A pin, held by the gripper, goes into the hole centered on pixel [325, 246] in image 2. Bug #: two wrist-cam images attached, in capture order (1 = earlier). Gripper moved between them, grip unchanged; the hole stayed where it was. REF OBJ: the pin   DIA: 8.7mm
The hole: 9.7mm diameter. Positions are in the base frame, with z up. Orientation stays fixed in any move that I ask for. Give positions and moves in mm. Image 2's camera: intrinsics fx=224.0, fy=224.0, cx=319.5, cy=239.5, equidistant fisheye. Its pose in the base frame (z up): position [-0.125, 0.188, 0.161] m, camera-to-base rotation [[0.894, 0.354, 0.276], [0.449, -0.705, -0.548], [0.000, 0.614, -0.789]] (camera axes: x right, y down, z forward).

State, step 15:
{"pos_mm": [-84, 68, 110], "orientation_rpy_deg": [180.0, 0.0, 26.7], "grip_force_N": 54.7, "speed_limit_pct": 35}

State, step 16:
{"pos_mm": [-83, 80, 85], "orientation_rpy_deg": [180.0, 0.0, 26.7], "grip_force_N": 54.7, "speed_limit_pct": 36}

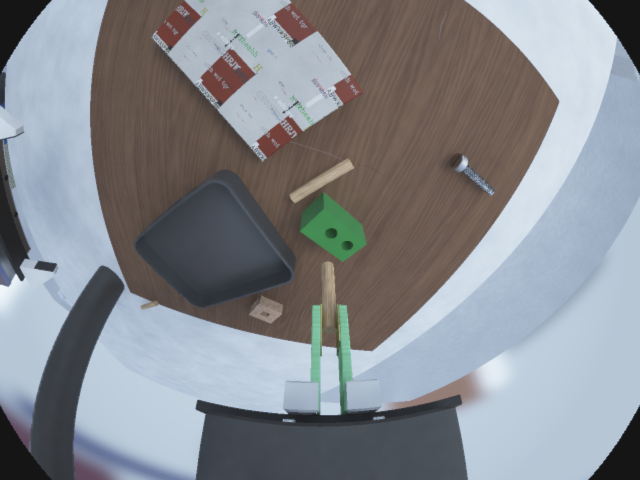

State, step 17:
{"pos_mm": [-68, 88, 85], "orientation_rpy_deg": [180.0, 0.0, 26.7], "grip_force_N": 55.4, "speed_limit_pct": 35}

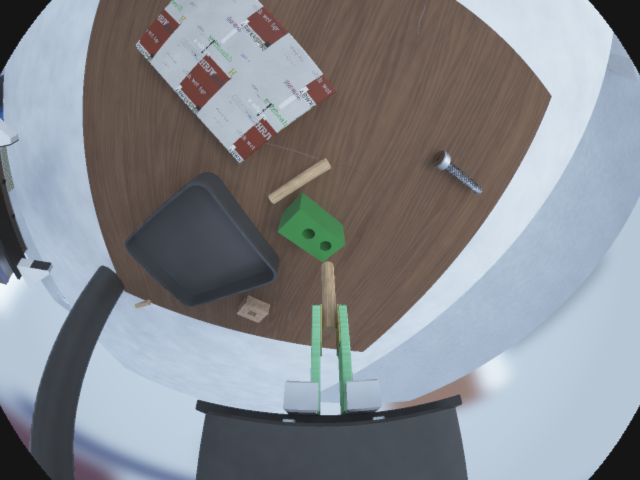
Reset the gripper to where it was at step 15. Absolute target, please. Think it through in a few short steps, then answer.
Now at [-68, 88, 85]
Move by [-16, -20, 25]
x: -68 - 16 = -84
y: 88 - 20 = 68
z: 85 + 25 = 110
Answer: [-84, 68, 110]
